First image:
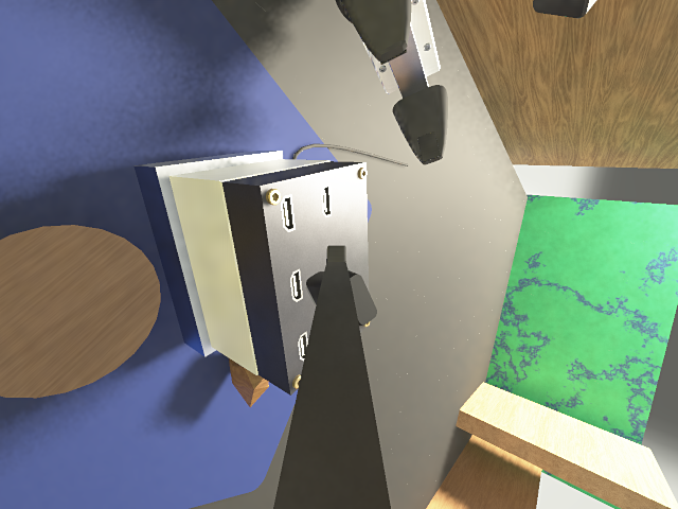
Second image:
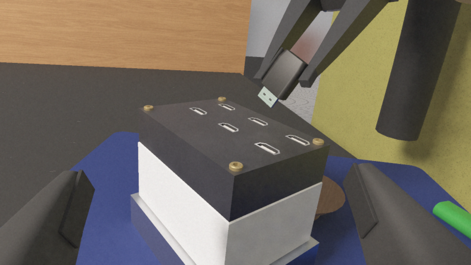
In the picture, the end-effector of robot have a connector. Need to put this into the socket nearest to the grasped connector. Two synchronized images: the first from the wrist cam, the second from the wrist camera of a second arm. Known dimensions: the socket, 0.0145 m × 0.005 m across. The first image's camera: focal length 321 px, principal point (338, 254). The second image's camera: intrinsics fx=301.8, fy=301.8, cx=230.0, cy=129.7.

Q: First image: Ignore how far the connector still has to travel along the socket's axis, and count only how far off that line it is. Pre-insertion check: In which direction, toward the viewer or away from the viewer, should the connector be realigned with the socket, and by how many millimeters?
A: Away from the viewer, 3.1 mm
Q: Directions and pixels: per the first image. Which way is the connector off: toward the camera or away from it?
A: Toward the camera, 3.1 mm.
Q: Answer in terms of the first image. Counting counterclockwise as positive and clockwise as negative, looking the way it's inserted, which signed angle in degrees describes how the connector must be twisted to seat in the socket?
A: -9°
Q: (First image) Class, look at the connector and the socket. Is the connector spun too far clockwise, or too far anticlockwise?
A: anticlockwise
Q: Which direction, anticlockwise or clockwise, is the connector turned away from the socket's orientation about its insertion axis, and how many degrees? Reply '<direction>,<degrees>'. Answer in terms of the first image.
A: anticlockwise,9
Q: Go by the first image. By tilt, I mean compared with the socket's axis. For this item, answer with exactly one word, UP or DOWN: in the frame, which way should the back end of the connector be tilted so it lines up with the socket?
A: DOWN
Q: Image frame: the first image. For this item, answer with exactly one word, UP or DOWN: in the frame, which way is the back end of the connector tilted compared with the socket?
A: UP
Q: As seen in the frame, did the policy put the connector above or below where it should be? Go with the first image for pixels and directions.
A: Below
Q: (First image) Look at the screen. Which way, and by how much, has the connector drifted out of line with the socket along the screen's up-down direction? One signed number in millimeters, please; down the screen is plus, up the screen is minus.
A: +1.0 mm
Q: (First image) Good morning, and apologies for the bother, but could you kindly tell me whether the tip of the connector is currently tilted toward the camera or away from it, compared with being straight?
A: Away
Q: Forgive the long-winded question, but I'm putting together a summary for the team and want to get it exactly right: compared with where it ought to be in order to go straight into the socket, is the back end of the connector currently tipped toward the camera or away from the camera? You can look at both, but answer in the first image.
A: Toward
